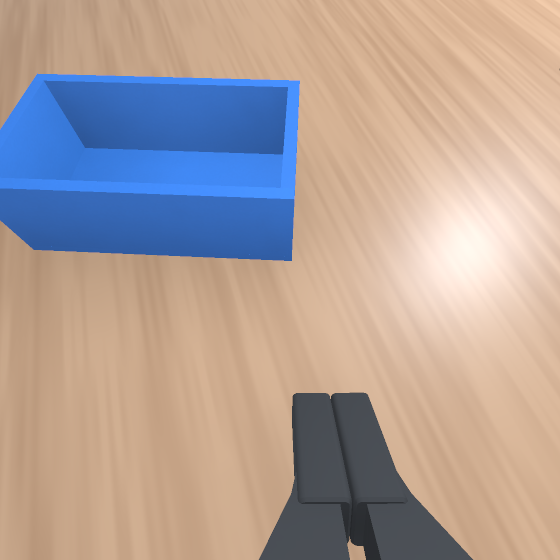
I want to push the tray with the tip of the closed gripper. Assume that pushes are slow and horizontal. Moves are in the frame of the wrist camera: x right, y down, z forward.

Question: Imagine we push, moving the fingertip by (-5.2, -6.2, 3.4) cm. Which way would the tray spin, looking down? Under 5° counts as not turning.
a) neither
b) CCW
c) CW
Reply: a
